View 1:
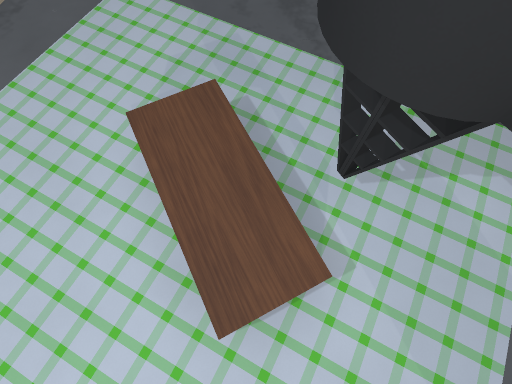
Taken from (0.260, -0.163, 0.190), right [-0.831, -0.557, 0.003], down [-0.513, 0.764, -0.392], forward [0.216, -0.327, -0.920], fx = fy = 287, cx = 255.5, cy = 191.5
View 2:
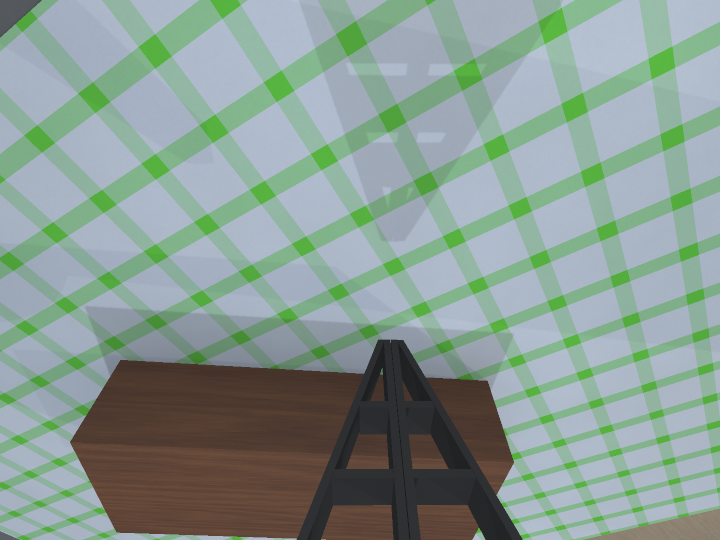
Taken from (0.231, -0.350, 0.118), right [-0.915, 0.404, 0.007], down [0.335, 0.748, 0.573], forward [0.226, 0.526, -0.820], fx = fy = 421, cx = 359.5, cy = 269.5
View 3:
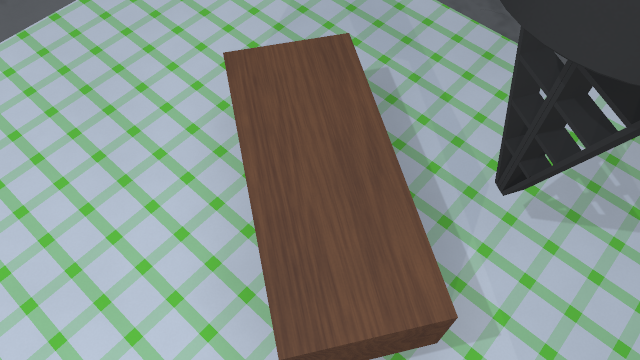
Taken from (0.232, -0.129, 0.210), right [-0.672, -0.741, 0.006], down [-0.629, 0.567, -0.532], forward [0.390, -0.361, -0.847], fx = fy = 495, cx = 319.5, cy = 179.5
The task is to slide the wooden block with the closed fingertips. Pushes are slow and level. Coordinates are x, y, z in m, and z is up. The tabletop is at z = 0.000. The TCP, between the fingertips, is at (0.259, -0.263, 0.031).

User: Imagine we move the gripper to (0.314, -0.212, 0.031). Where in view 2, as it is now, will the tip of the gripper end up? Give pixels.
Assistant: (305, 479)

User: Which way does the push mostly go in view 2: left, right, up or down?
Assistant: down

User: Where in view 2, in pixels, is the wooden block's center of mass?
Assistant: (302, 456)

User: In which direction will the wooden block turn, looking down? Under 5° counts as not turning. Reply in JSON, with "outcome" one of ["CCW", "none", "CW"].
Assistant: {"outcome": "none"}

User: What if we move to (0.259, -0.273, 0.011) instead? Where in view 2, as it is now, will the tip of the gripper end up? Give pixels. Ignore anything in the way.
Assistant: (373, 288)
